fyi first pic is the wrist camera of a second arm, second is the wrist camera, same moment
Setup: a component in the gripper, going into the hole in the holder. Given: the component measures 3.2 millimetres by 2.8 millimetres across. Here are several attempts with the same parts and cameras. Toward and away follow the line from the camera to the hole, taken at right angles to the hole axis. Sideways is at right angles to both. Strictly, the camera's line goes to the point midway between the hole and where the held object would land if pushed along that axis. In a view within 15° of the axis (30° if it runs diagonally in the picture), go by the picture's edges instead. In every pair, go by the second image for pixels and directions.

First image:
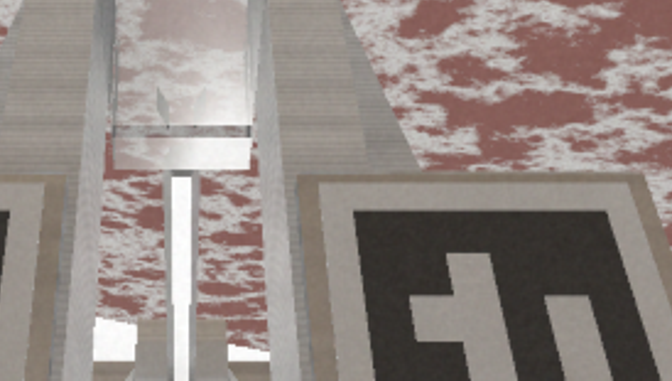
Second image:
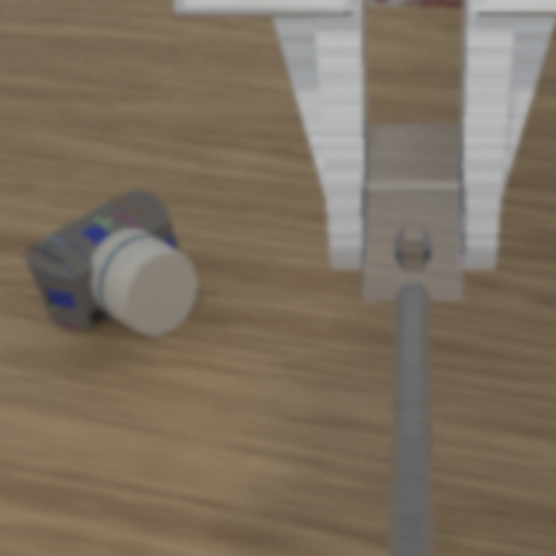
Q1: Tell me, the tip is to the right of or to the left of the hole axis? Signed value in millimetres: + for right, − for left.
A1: 0

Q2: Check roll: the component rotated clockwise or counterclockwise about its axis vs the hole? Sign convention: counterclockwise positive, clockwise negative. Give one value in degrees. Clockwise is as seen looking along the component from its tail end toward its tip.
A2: 0.0

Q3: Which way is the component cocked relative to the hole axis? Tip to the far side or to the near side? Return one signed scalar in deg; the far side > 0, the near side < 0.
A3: 0.0

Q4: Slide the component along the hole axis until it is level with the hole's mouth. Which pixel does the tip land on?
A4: x=413, y=256

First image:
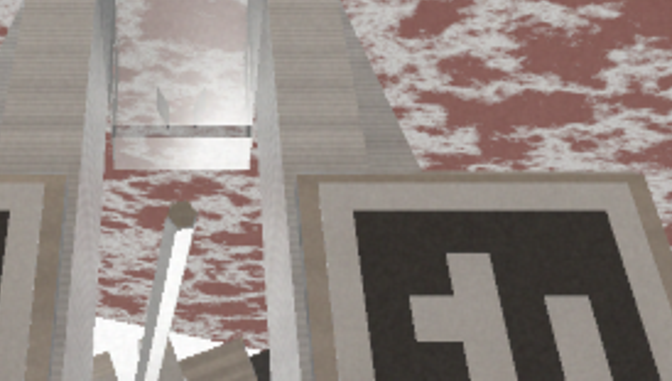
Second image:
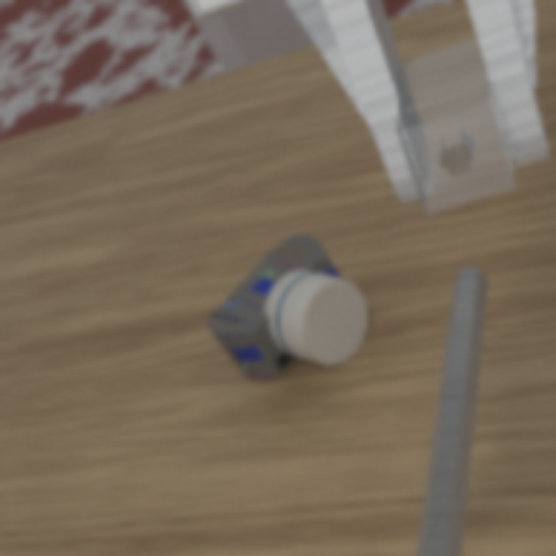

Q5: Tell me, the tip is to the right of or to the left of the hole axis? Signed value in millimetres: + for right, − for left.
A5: 1

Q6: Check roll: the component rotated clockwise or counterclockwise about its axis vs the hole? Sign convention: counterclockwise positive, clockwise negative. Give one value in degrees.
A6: -11.9

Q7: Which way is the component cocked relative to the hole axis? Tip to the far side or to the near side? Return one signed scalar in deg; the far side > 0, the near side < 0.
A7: -1.8

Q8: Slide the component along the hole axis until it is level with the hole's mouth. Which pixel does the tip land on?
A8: x=464, y=180

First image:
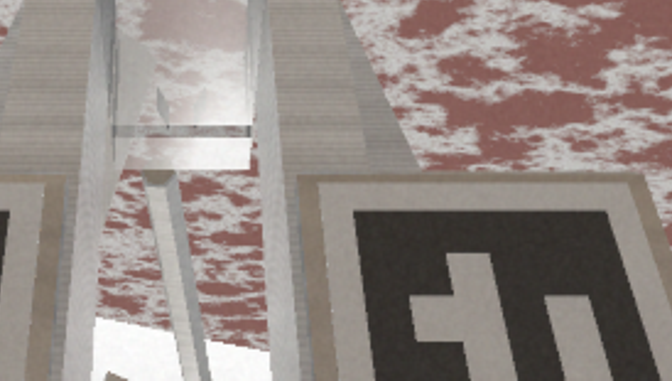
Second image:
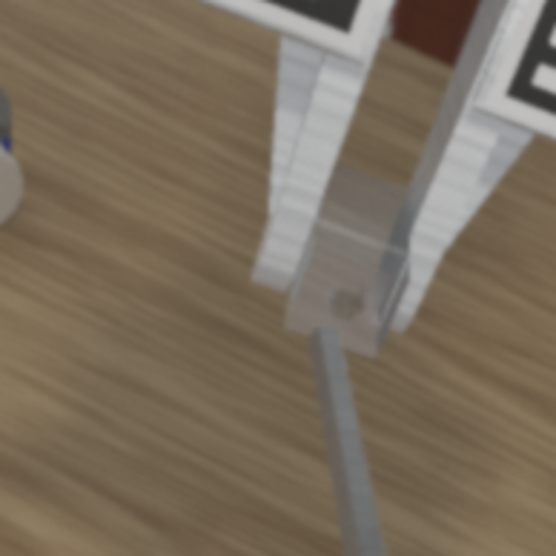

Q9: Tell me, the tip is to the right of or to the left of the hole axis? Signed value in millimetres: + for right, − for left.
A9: -2

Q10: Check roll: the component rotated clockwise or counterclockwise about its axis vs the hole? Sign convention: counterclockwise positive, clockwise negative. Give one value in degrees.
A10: 9.9

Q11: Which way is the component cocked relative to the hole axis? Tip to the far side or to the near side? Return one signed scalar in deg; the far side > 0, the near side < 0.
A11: 6.1

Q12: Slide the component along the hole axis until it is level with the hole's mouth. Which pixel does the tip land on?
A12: x=329, y=294

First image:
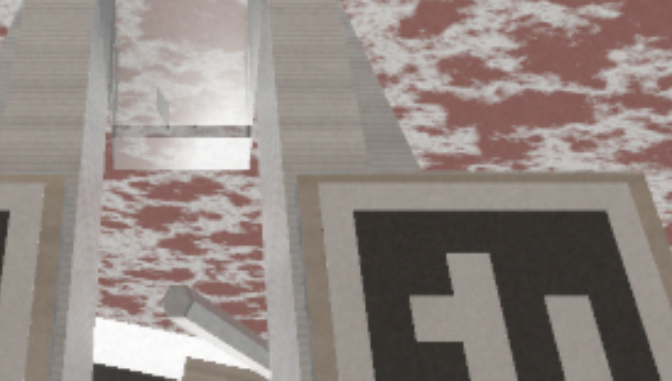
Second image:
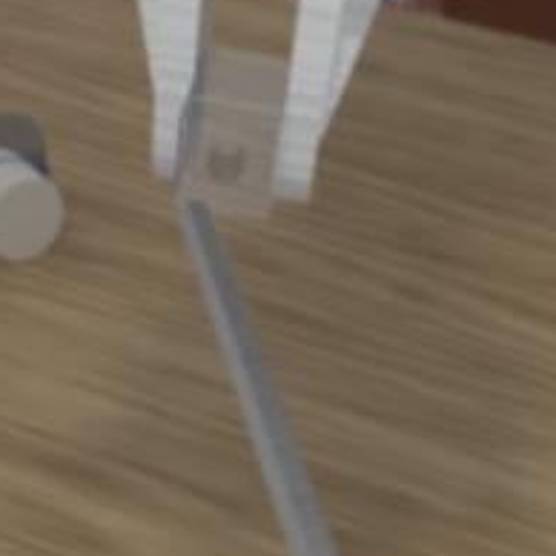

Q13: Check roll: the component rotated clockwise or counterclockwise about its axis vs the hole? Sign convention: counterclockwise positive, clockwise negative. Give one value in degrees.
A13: 4.2

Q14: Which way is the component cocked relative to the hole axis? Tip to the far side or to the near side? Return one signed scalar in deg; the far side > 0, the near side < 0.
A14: -4.4

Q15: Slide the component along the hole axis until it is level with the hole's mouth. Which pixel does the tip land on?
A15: x=226, y=116
